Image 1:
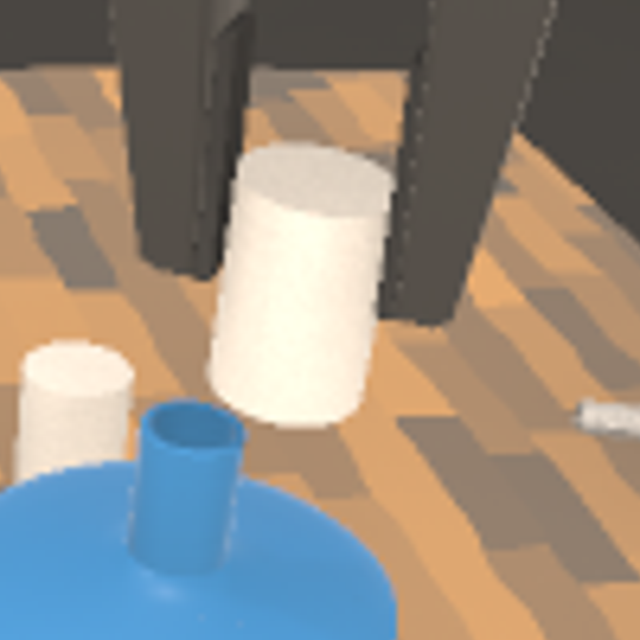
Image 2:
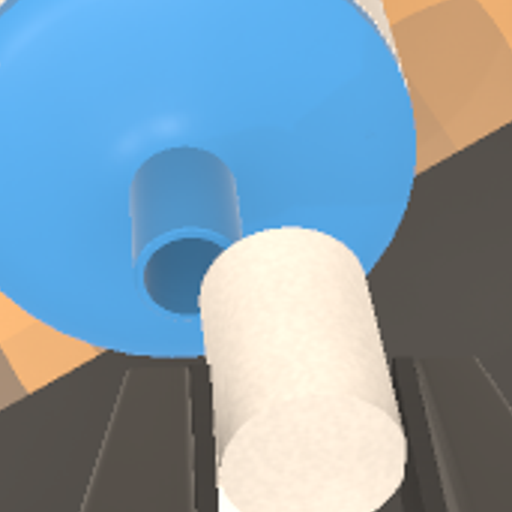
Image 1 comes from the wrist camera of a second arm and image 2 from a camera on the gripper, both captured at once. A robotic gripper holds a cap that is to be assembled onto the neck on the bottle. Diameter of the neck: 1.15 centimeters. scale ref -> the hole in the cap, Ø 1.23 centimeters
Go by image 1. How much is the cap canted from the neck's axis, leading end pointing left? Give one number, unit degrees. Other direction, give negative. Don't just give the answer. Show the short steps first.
Leading end at (284, 384)
20 mm back along its center line: (313, 216)
If it were straight, that would be at (310, 212)
The difference has a component of 3.1 px right
At about 9.95 px/mm, that's 3.1 / 9.95 = 0.3 mm
Its rear end leans asin(0.3 / 20) = 1° that way, so its leading end points left
Final answer: 1
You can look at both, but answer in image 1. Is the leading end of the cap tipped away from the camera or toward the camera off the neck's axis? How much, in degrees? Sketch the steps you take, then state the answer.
If it were straight, the cap would be seen about 62° from end-on
It's seen about 59° from end-on
Its rear end leans 62 - 59 = 3° toward the camera, so its leading end points away from the camera
Final answer: away, 3°
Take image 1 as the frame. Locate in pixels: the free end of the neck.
(193, 426)
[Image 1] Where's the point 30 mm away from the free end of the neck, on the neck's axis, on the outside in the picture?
(225, 168)
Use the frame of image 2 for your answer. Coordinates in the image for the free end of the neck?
(190, 276)
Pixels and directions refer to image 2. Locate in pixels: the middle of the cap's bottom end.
(283, 294)
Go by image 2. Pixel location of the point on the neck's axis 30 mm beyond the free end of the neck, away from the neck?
(206, 474)
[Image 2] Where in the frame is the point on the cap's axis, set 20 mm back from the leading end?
(308, 433)
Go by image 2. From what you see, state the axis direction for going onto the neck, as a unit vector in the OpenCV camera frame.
[-0.08, -0.61, 0.79]
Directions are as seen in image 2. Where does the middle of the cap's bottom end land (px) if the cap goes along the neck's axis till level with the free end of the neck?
(277, 257)
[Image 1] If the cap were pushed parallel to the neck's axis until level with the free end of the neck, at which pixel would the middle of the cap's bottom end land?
(276, 437)
